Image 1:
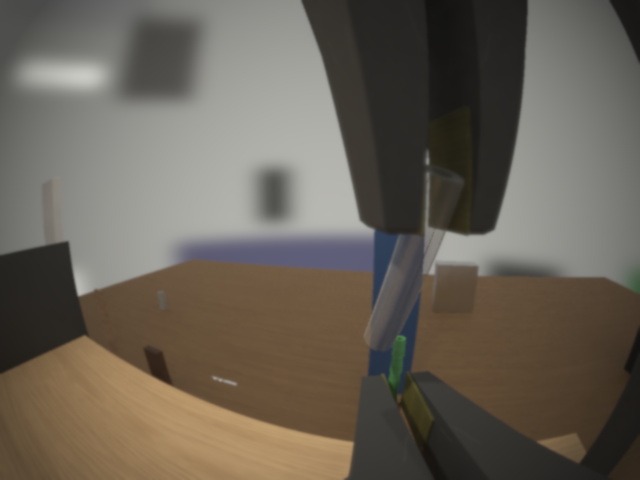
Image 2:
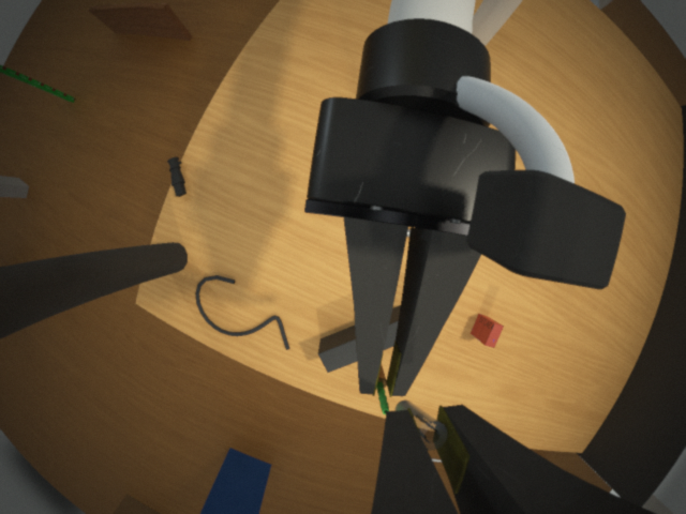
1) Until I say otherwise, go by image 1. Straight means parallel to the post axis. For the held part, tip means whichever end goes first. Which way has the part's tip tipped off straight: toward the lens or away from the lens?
Away from the lens, by 23°.

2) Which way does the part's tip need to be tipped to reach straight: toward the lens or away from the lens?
Toward the lens, by 23°.

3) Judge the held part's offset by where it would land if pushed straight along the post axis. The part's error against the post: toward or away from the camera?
Toward

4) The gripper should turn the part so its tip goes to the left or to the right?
So the tip goes to the right.

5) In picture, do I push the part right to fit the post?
Yes

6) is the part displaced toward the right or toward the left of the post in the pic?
toward the left
